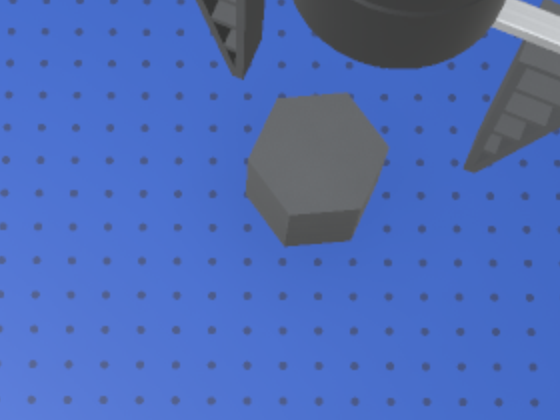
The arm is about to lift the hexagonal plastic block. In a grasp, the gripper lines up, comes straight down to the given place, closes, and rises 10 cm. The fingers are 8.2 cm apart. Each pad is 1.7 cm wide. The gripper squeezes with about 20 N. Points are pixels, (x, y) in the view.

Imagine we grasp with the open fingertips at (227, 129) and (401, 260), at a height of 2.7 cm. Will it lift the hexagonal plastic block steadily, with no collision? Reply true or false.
true
